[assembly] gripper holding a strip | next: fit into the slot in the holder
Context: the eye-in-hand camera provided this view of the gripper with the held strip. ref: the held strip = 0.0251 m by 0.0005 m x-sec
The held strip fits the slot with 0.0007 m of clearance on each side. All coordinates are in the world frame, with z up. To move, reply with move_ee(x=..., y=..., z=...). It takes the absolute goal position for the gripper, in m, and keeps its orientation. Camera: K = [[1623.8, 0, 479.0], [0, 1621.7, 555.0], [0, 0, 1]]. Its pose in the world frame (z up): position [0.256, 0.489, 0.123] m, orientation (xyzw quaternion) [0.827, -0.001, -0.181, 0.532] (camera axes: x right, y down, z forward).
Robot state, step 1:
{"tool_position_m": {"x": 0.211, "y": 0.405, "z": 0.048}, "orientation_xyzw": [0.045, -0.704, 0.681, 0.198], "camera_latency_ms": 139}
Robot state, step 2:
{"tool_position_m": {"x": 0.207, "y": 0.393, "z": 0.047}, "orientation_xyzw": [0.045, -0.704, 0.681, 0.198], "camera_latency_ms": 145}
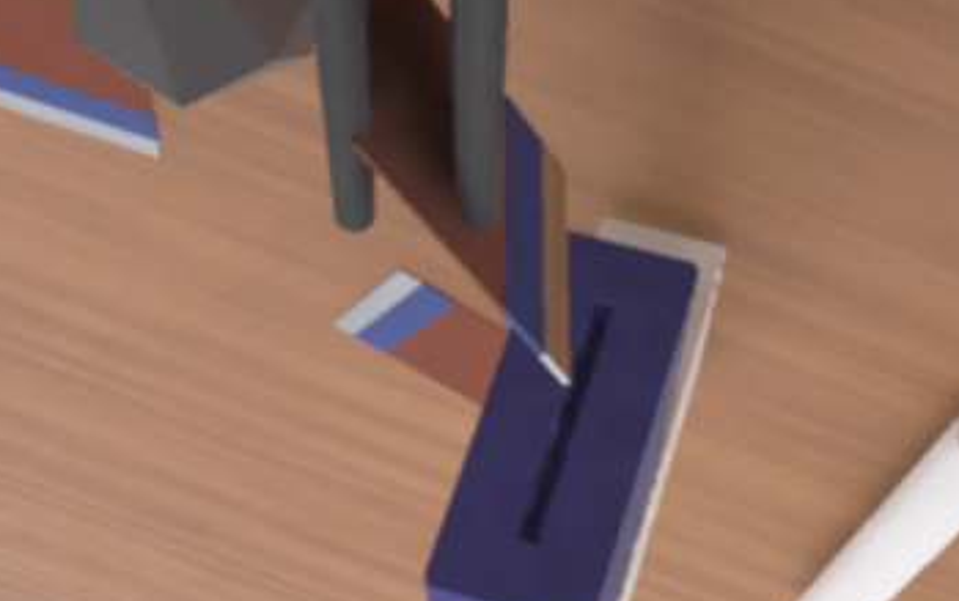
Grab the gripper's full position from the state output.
{"x": 0.207, "y": 0.393, "z": 0.047}
